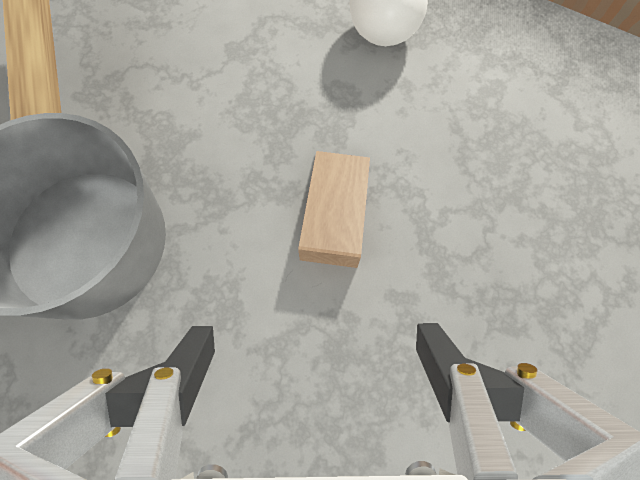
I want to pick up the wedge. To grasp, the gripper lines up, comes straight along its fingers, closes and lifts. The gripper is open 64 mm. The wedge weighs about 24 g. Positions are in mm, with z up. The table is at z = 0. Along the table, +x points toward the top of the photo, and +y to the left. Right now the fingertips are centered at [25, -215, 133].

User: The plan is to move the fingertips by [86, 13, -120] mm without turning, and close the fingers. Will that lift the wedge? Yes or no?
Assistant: No
